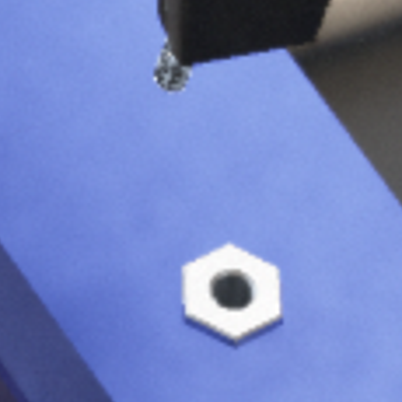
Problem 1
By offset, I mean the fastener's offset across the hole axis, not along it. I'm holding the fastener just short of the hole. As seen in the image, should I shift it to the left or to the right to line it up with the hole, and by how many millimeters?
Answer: To the right, 7.5 mm

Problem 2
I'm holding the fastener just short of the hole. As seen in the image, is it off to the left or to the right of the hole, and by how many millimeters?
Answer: To the left, 7.5 mm

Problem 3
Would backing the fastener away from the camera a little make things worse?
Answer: No
